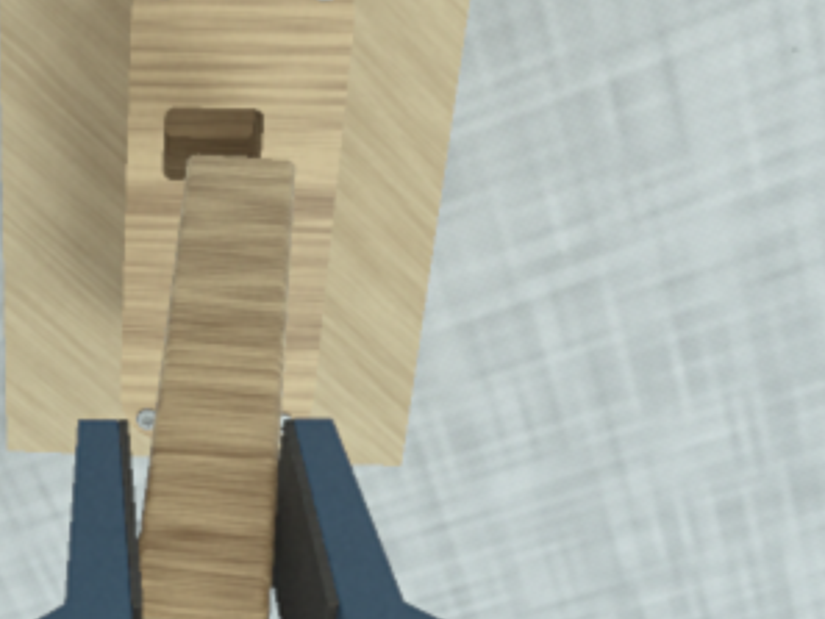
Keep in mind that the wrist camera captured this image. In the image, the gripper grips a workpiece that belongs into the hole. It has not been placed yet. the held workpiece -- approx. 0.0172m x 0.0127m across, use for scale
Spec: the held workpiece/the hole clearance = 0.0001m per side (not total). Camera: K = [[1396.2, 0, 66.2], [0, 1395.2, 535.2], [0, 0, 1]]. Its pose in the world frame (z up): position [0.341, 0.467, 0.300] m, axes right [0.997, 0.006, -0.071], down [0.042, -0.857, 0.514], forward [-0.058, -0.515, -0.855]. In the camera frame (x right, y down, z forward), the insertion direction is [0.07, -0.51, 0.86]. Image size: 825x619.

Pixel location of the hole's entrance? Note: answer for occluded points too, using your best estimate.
(212, 145)
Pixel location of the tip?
(239, 187)
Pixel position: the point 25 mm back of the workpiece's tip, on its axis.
(229, 294)
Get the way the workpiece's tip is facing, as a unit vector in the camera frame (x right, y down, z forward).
[0.13, -0.80, 0.59]
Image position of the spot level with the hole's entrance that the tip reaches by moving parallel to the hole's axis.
(234, 146)
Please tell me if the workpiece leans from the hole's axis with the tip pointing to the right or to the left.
Right
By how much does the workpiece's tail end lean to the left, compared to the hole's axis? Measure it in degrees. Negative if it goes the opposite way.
7
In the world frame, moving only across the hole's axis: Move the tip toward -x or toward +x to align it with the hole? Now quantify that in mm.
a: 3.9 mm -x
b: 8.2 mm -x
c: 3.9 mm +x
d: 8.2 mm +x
a
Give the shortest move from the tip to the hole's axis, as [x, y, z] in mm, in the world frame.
[-3.9, 0.1, 0.0]
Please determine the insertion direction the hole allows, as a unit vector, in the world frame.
[0.00, 0.00, -1.00]
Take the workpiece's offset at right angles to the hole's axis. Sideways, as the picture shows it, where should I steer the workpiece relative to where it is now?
Further left
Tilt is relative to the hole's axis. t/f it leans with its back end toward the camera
false
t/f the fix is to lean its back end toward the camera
true
